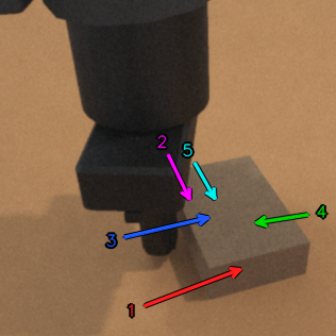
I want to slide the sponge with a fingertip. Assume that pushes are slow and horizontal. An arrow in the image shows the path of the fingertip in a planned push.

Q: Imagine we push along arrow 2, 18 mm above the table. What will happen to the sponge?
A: It slides, and turns counterclockwise by about 20° (seen from above).
